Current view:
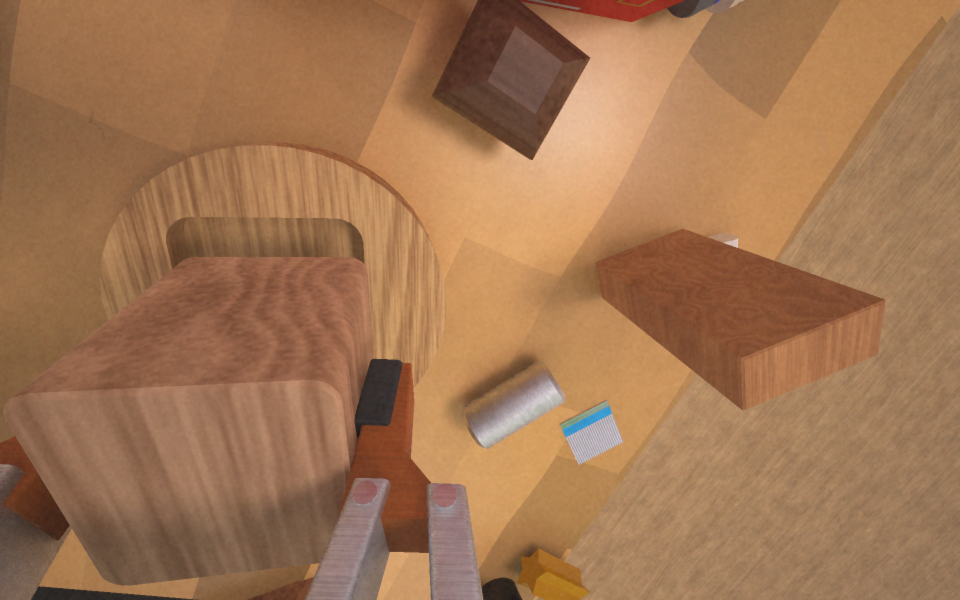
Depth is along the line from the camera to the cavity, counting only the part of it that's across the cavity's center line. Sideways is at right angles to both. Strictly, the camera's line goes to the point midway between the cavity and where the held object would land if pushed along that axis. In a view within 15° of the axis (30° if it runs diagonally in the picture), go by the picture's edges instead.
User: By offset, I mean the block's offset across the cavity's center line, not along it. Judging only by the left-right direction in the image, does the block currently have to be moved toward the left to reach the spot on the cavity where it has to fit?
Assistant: Yes

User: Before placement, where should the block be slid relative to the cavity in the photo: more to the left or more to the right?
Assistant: It should be slid more to the left.

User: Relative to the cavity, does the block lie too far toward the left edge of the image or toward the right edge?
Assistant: It lies too far toward the right edge.

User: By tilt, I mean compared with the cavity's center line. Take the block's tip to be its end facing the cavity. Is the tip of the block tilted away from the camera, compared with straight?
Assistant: No

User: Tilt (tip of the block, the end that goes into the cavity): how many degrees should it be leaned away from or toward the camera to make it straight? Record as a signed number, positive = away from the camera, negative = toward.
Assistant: 5.5°

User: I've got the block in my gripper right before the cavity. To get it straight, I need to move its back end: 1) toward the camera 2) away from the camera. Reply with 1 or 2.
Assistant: 1

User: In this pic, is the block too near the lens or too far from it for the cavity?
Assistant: Too far

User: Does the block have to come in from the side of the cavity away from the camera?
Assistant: Yes

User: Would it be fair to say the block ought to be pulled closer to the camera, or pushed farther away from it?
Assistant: pulled
